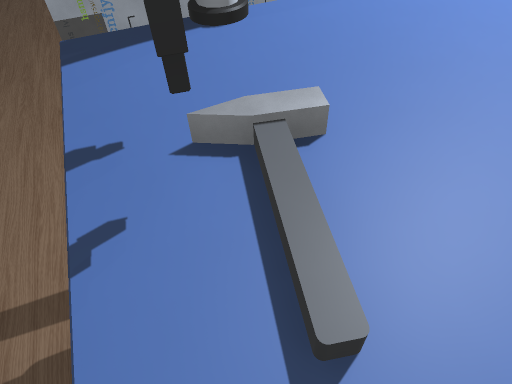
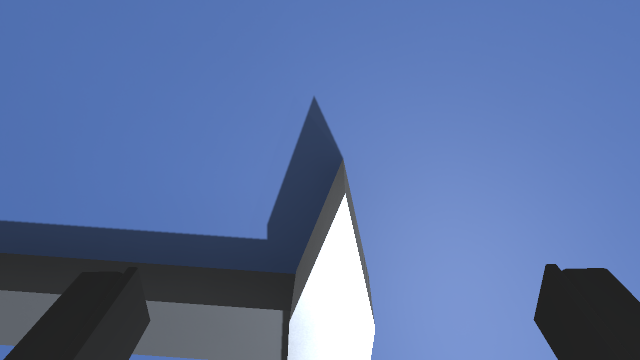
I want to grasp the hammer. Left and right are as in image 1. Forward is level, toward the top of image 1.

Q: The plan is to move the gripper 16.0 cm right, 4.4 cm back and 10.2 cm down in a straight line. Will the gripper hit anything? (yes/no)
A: yes
